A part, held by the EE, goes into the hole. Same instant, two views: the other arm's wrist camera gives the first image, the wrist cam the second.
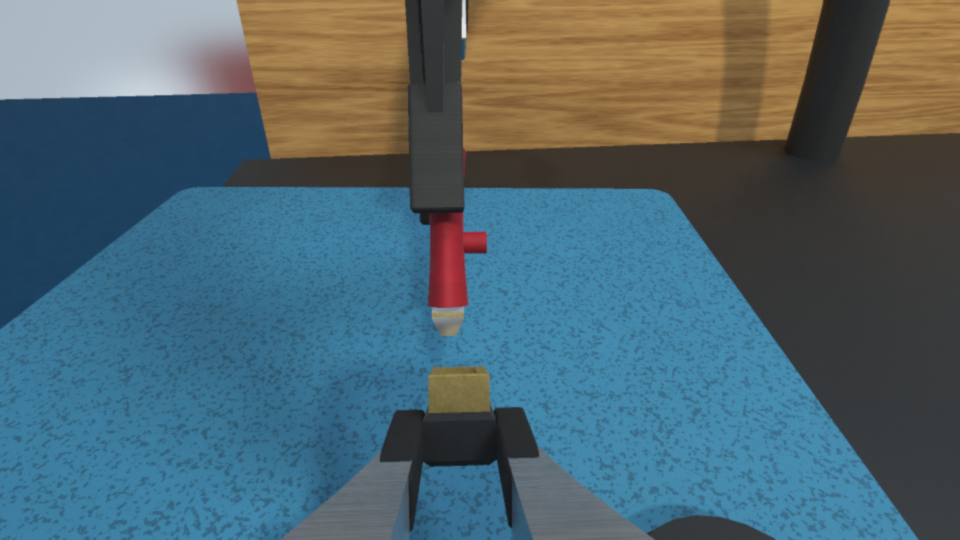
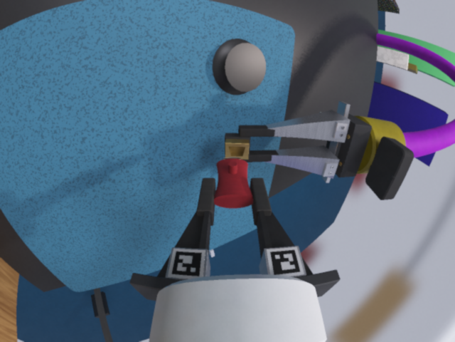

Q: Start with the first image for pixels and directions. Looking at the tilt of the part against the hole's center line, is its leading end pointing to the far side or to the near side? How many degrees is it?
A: 4° to the far side

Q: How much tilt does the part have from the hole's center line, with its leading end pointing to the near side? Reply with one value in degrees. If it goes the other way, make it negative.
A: -4

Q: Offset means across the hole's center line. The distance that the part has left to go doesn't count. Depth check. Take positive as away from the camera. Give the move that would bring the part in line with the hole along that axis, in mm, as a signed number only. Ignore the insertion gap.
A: -4.0

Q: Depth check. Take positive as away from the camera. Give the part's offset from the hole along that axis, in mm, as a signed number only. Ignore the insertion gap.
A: +4.0
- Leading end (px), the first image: (448, 334)
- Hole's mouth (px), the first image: (458, 370)
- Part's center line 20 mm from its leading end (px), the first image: (447, 267)
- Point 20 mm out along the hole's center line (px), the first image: (457, 301)
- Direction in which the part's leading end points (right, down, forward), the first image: [0.02, 1.00, -0.01]
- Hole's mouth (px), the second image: (236, 151)
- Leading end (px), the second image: (231, 159)
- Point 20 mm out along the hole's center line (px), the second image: (236, 162)
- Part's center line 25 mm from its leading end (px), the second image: (232, 175)
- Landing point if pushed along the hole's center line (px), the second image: (232, 154)
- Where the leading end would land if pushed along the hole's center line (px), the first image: (449, 369)

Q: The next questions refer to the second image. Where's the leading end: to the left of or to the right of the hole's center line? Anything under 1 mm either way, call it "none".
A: Left

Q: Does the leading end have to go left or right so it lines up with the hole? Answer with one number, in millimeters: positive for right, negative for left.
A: 3.8
